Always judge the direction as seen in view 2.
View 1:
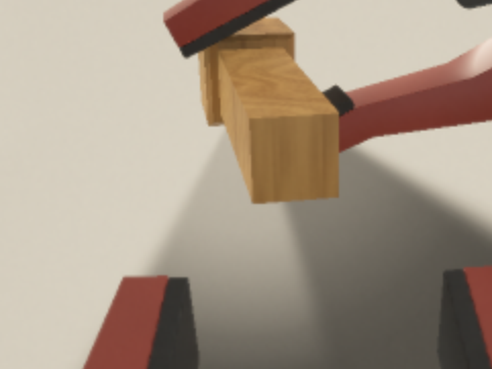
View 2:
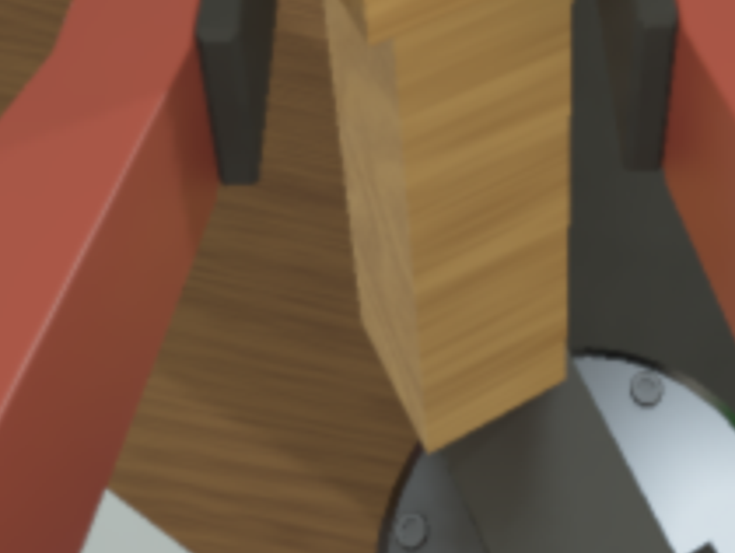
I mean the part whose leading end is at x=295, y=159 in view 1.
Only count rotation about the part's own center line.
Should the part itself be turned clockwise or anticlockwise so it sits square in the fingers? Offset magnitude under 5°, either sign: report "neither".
Clockwise
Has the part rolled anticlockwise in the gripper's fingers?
Yes
